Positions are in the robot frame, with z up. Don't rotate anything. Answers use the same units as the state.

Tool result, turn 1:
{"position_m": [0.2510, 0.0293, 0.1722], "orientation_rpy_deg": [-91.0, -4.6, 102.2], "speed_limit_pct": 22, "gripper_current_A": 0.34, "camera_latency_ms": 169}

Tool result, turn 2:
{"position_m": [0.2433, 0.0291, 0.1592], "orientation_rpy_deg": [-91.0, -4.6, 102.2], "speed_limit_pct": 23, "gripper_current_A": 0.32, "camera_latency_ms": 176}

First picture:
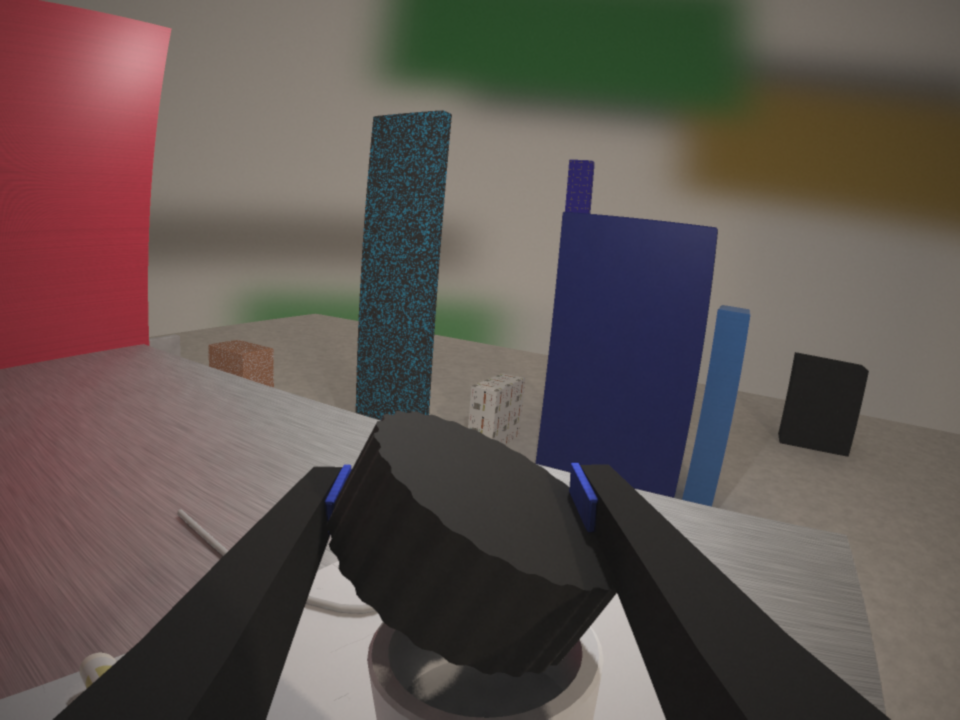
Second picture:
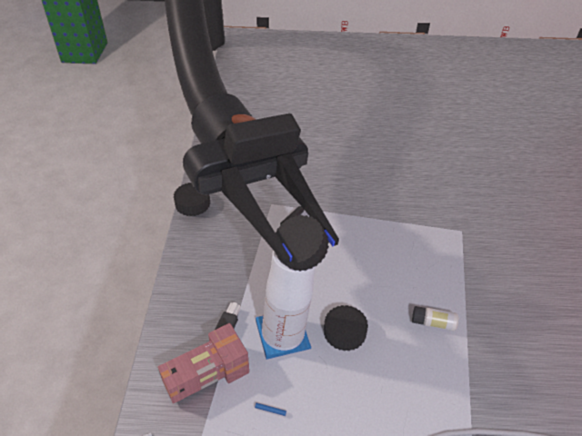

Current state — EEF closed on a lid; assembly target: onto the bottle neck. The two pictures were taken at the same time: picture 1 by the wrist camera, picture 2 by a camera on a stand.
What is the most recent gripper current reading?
0.32 A

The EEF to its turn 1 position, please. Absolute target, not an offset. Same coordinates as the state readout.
[0.2510, 0.0293, 0.1722]

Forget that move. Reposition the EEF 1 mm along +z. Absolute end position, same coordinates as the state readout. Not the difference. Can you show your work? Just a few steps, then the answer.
Now at [0.2433, 0.0291, 0.1592]
Move by [0.0000, 0.0000, 0.0010]
x: 0.2433 + 0.0000 = 0.2433
y: 0.0291 + 0.0000 = 0.0291
z: 0.1592 + 0.0010 = 0.1602
Answer: [0.2433, 0.0291, 0.1602]
